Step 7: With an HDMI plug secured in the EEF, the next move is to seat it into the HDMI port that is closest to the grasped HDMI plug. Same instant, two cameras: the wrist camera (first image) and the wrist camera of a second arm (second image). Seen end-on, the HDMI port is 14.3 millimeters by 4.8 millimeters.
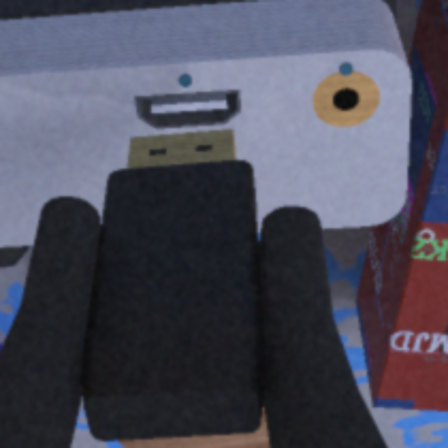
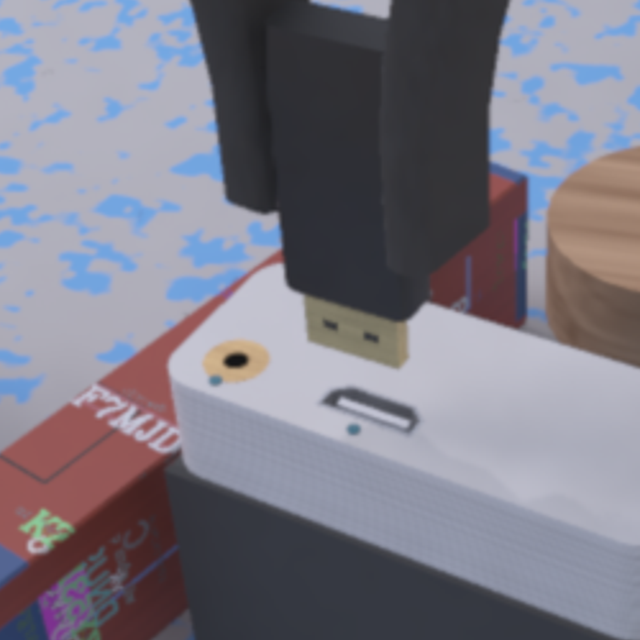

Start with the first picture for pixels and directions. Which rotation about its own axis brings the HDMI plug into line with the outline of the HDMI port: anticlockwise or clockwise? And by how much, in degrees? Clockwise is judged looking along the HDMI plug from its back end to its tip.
clockwise, 1°
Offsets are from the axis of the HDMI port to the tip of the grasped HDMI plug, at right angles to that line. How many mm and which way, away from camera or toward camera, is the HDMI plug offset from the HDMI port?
2.3 mm toward the camera.
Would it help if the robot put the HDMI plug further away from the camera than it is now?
Yes
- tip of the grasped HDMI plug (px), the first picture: (183, 145)
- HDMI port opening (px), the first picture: (188, 110)
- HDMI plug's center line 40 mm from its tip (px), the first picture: (174, 364)
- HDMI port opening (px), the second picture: (373, 408)
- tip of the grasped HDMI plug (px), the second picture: (361, 347)
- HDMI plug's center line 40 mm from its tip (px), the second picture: (343, 78)
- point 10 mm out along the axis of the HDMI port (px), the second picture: (369, 351)
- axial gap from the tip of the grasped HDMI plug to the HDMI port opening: 12.5 mm
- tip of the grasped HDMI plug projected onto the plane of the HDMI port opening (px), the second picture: (366, 418)
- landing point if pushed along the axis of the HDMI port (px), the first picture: (185, 96)
